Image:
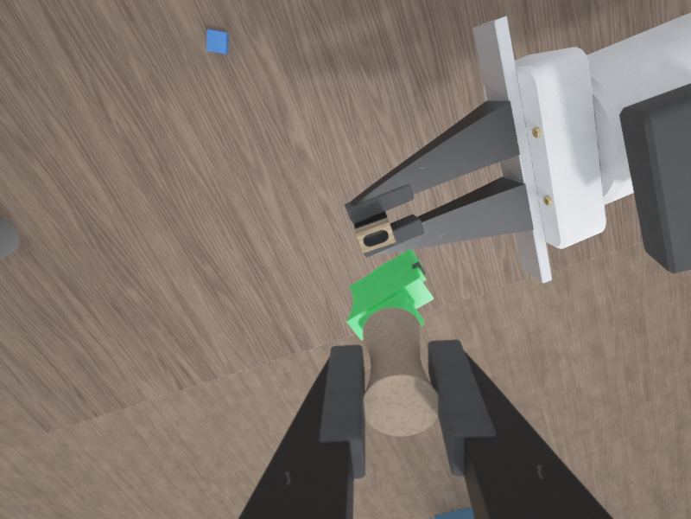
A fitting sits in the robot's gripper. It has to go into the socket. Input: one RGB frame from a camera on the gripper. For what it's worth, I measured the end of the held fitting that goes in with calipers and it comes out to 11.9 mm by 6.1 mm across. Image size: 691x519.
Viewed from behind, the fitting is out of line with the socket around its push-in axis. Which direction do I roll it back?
Clockwise
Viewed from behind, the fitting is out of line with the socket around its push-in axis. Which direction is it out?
Counterclockwise
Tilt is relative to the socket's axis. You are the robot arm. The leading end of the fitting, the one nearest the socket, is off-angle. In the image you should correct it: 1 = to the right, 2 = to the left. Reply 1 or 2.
2
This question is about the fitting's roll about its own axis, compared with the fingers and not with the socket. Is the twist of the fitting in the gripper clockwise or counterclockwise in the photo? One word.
counterclockwise
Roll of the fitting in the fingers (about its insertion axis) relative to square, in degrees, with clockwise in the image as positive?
-30.2°
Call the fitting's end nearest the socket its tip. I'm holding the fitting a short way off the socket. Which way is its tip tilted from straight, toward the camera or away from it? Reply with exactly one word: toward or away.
away
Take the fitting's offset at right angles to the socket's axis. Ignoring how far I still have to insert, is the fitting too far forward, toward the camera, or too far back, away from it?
It's too far back.
